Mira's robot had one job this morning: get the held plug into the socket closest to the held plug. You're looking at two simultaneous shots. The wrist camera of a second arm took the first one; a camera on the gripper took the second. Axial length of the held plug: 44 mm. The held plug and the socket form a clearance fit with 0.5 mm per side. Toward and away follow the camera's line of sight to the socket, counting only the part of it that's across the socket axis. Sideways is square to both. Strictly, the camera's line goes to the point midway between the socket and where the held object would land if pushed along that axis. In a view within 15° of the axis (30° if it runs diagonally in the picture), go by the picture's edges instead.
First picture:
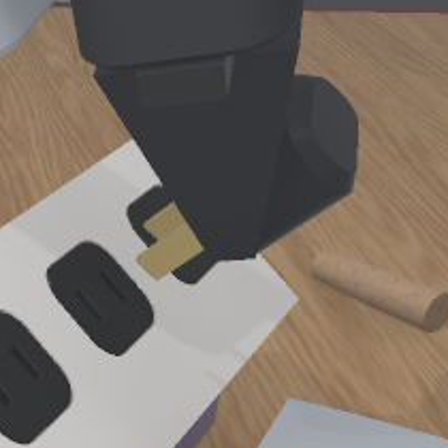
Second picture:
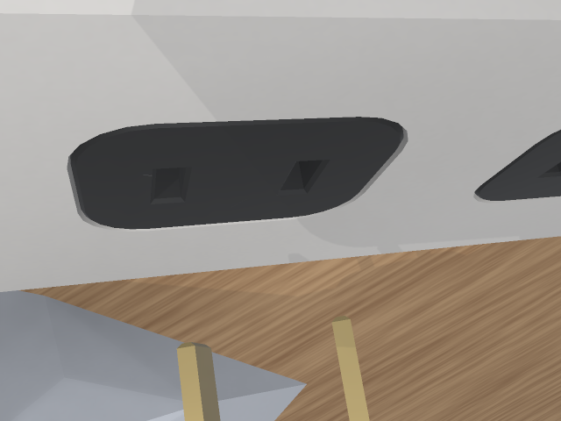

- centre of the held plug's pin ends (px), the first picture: (149, 252)
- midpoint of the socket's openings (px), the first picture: (102, 296)
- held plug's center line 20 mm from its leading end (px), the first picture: (229, 196)
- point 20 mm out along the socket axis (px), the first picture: (172, 240)
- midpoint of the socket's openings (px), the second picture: (237, 182)
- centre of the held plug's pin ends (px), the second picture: (266, 331)
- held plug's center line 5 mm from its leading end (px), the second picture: (276, 391)
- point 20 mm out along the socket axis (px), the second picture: (270, 401)
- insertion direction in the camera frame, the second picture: [-0.16, -0.93, 0.32]
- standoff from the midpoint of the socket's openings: 14 mm
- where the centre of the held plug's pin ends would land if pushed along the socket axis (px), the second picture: (243, 177)
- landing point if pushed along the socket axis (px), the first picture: (99, 291)
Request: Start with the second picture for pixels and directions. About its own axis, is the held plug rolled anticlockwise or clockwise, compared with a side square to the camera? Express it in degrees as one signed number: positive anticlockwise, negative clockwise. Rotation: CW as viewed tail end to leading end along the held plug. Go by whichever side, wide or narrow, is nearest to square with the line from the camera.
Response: 6
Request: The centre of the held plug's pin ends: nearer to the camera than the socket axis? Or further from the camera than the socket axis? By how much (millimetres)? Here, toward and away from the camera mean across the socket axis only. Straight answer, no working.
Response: nearer, 1 mm
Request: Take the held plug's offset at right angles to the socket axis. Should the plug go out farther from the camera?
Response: Yes
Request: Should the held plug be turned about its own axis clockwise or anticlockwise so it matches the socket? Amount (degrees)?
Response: clockwise, 19 degrees
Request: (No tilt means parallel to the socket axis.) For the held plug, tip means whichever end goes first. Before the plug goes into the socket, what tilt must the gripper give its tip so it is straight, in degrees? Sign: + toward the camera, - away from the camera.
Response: -4°
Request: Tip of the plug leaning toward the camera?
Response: Yes
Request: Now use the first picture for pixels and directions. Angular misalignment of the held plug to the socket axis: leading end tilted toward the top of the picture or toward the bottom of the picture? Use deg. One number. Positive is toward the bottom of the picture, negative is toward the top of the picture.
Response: -4
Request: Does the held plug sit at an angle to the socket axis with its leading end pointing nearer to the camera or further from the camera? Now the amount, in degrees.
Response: nearer, 1 degree
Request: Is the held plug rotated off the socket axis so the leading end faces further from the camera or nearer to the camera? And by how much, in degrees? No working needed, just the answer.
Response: nearer, 1 degree
